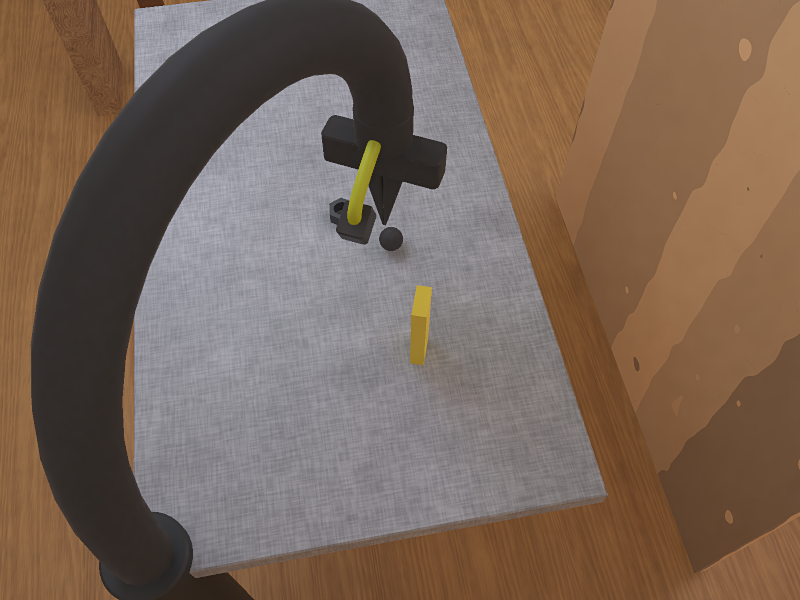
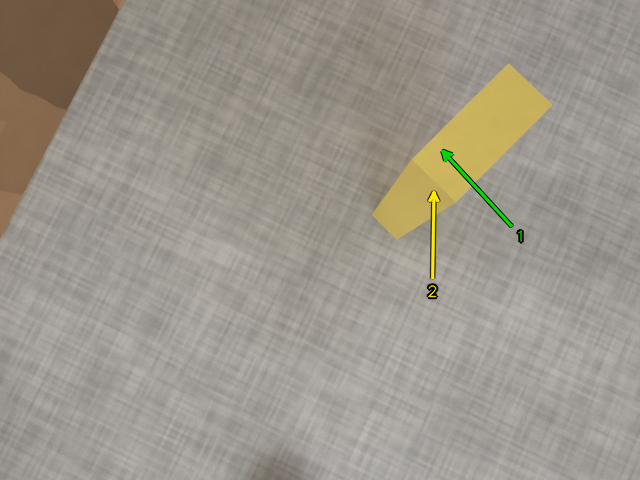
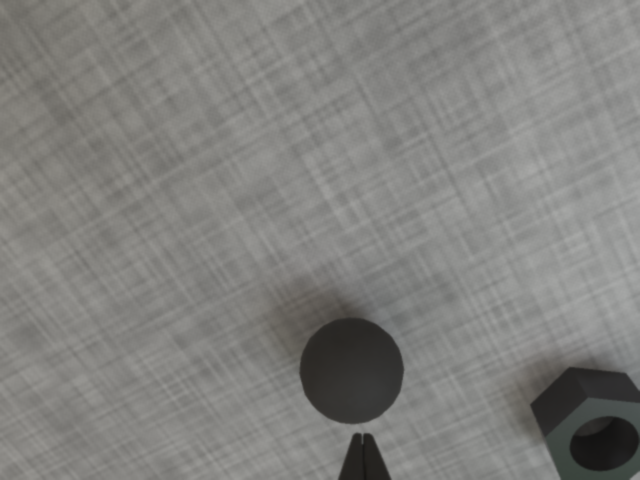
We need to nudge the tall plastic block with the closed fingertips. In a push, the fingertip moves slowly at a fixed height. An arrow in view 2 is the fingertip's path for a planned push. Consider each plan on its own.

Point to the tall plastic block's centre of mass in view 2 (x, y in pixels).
[437, 174]

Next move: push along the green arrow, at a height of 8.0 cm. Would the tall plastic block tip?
Yes

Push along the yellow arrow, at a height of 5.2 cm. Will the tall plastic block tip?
Yes.
